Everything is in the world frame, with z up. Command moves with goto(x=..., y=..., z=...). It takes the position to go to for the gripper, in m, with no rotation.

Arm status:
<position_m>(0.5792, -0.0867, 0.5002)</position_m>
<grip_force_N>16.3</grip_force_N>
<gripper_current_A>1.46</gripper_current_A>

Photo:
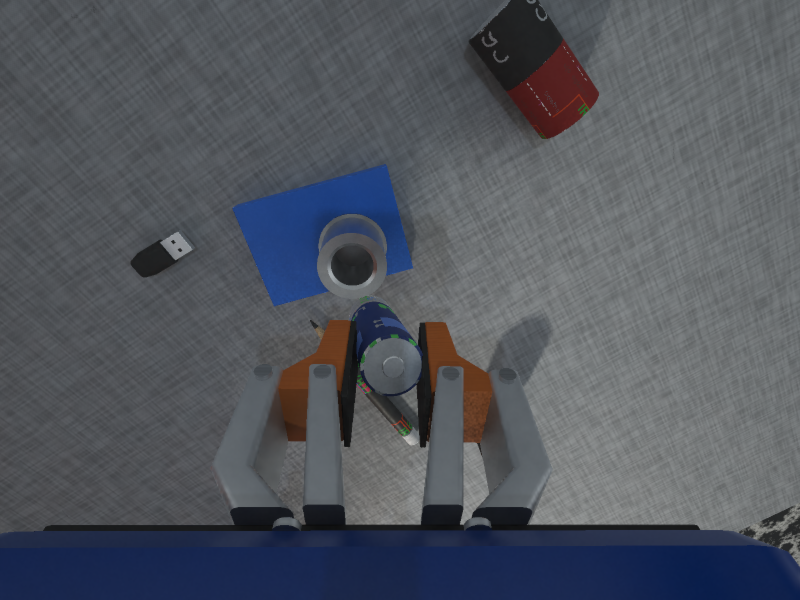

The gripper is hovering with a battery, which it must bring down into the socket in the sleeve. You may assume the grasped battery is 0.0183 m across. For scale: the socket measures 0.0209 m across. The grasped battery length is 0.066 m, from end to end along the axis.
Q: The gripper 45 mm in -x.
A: goto(x=0.5342, y=-0.0867, z=0.5002)
